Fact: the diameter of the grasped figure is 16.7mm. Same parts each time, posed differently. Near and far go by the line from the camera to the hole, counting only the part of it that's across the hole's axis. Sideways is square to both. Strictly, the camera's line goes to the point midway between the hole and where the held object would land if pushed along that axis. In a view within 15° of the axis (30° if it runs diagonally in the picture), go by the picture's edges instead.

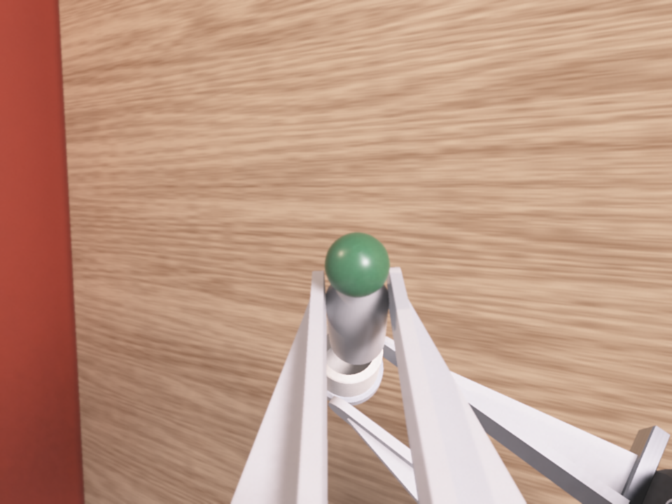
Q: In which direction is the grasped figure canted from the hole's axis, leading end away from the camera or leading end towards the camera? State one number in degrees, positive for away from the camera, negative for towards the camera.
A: -0.5
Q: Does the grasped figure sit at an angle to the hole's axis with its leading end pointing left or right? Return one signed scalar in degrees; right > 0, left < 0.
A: 2.2

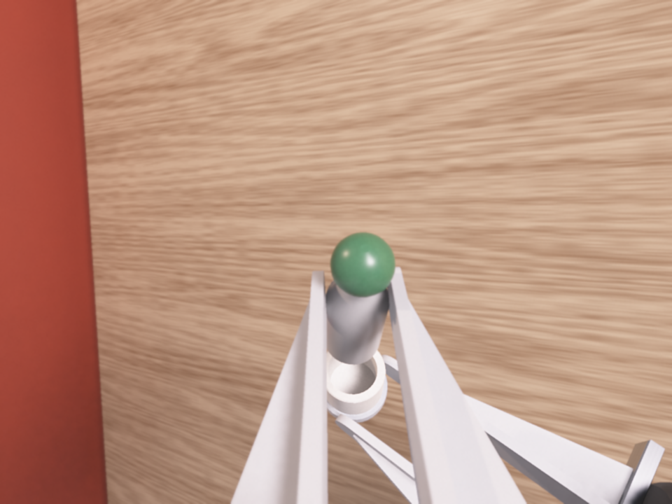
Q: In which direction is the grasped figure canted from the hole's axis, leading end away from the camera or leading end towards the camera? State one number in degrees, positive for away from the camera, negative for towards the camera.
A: 0.0
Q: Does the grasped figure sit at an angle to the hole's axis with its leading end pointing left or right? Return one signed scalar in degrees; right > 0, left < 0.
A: -3.5

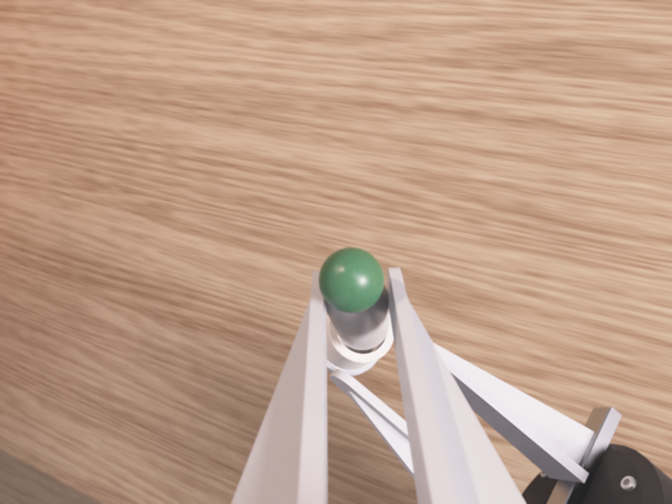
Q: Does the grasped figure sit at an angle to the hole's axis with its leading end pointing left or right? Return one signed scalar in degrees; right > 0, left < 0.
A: 18.1

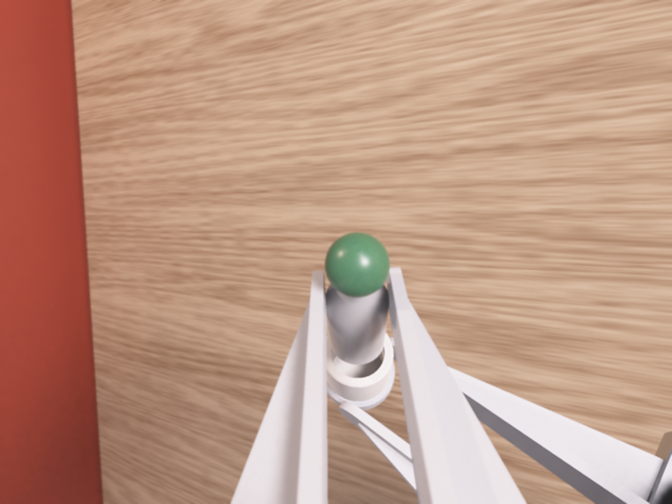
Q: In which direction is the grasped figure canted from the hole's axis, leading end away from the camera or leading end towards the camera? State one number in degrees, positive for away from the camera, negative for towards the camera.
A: 0.0
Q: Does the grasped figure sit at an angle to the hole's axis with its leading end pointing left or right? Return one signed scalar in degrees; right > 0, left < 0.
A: 0.0

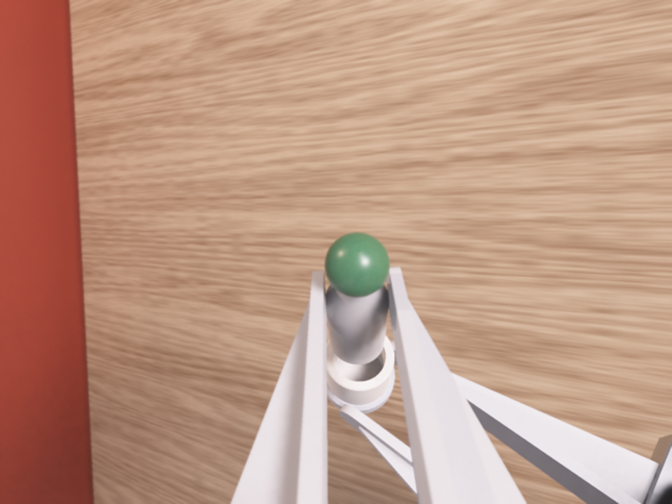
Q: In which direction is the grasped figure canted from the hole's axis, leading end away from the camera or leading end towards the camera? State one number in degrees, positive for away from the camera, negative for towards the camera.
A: 0.8
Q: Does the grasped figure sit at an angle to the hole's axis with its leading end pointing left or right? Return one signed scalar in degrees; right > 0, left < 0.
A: 0.9

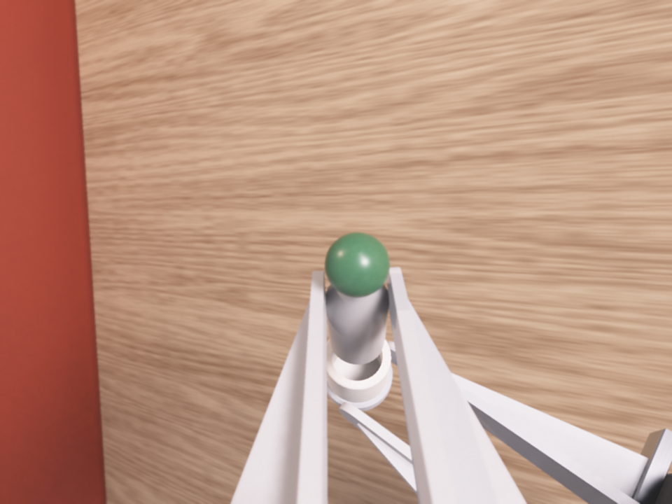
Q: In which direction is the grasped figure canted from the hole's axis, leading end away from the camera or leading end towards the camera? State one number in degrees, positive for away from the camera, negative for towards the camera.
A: 0.0
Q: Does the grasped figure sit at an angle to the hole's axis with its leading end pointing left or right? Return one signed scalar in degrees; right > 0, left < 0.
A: 0.0

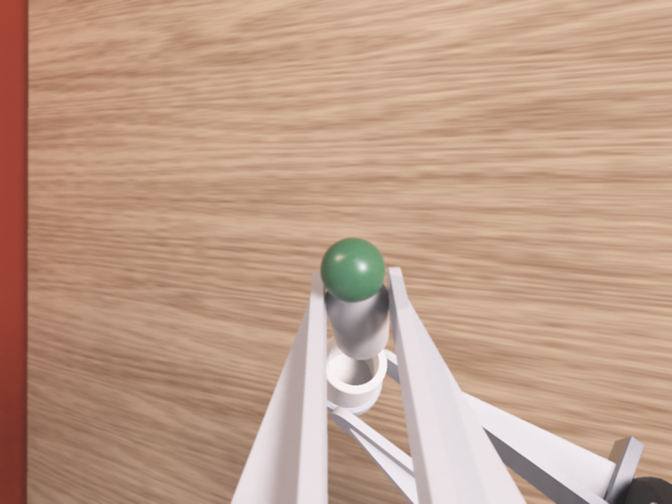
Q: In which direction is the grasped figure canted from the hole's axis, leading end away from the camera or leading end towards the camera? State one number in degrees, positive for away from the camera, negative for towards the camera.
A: 8.4
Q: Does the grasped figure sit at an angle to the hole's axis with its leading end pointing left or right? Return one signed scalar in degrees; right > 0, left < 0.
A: 8.2
